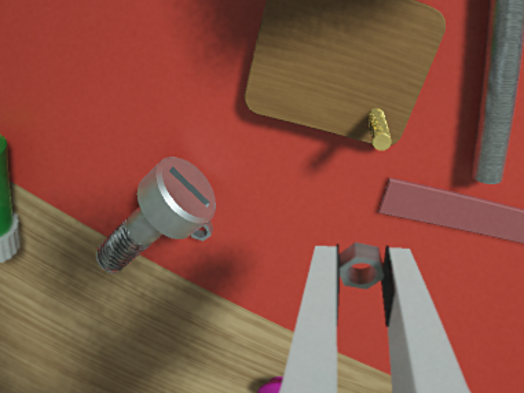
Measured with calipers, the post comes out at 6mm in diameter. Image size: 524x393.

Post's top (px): (382, 142)
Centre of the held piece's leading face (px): (360, 258)
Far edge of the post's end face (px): (383, 150)
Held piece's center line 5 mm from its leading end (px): (361, 273)
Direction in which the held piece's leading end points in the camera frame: [0.01, -0.70, 0.71]
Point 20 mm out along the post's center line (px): (388, 174)
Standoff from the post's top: 0.042 m
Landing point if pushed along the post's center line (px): (354, 170)
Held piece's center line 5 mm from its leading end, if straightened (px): (361, 272)

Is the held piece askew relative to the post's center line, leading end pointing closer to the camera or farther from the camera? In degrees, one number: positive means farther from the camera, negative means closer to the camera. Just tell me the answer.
-3.6

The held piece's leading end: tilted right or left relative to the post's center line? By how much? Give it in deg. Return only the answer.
Right, 0.9 degrees

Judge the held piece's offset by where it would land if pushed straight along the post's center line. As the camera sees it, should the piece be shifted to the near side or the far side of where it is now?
the near side
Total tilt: 3.7 degrees
